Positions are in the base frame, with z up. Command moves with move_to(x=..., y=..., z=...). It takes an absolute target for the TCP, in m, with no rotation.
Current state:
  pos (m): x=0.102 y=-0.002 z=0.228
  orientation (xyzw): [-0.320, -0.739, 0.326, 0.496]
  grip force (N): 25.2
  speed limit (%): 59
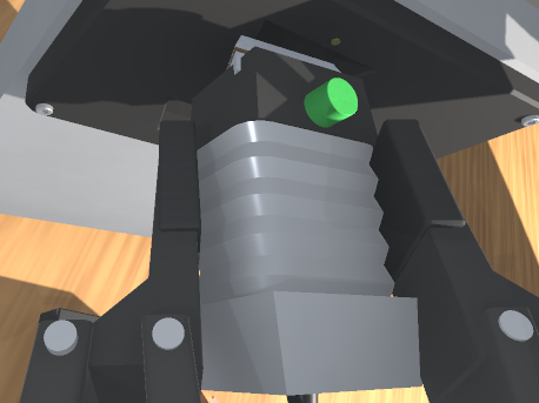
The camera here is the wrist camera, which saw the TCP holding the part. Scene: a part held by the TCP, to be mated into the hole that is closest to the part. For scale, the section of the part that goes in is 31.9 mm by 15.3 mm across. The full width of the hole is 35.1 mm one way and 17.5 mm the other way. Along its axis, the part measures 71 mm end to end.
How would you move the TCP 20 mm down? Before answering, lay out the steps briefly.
Now at x=0.102 y=-0.002 z=0.228
Move by x=0.000 y=0.000 z=-0.020
x: 0.102 + 0.000 = 0.102
y: -0.002 + 0.000 = -0.002
z: 0.228 - 0.020 = 0.208
Answer: move_to(x=0.102, y=-0.002, z=0.208)
